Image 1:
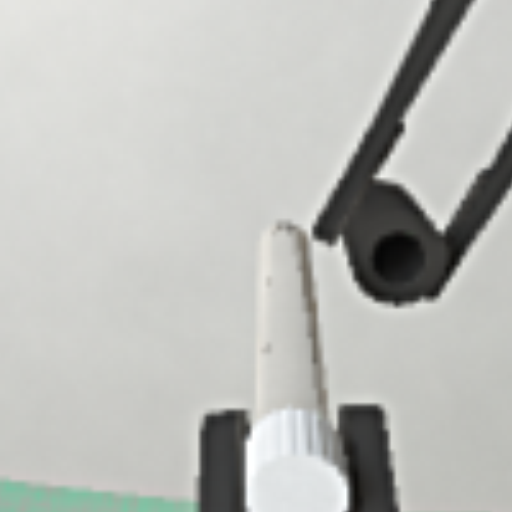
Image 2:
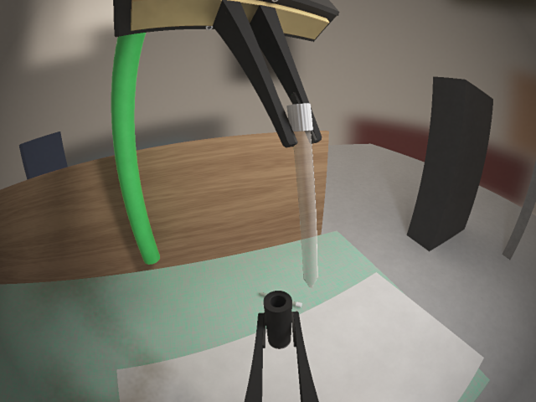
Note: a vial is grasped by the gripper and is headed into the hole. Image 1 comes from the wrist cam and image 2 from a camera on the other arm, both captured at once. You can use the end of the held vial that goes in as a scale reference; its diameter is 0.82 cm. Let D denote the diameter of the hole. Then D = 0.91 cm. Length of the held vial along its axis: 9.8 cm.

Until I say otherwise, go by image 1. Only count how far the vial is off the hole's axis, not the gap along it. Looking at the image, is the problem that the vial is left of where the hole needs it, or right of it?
It's left of it.
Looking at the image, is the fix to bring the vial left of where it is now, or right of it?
The fix is to bring it right.
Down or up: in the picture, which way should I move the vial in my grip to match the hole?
down
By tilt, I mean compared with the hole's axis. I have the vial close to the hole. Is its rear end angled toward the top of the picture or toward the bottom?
Bottom
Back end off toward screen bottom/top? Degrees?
Toward screen bottom, 6.9°
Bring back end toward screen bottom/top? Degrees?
Toward screen top, 6.9°
